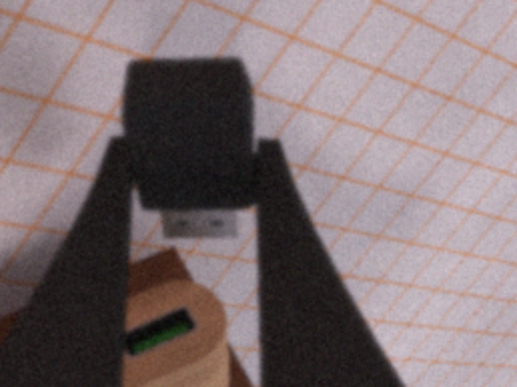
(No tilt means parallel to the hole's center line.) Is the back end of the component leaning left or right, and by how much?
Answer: Left, 2.2°
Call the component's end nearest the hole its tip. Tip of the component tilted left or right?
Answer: Right
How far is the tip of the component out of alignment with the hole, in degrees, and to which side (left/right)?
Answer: 2.2 degrees, right
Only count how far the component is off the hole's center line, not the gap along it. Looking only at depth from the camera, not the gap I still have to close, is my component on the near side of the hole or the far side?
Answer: It's on the far side.
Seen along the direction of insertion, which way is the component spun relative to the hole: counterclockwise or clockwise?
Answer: It's spun clockwise.
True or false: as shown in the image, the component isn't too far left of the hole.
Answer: True
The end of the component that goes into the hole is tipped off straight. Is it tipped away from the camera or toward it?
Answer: away
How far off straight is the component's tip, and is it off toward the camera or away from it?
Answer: 13.8°, away from the camera
